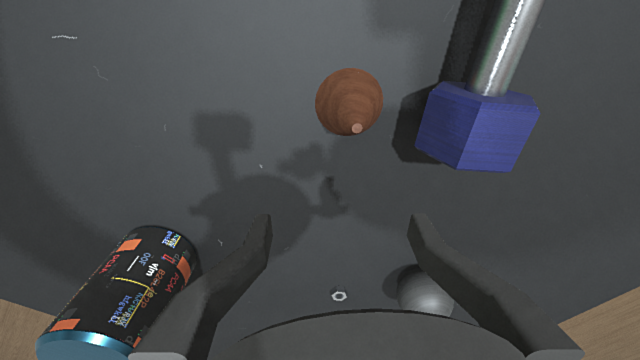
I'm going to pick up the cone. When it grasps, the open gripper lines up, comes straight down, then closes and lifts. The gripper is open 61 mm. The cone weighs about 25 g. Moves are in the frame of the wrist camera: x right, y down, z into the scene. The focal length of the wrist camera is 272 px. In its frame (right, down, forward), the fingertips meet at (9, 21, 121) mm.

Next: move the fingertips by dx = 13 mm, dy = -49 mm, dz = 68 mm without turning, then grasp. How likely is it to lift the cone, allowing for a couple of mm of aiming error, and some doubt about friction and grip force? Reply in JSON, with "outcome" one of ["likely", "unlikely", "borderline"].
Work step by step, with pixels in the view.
Open fingertips: (308, 139) and (395, 139)
Their height above the table: 32 mm
Way in: clear.
The fingers overlap it by 8 mm from their tips.
They meet a corner or a slope.
That's too steep for friction to hold.
Answer: {"outcome": "unlikely"}

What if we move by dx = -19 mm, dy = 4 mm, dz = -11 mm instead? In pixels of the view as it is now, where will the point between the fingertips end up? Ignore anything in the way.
(296, 240)

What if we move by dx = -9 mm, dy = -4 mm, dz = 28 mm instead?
(320, 209)
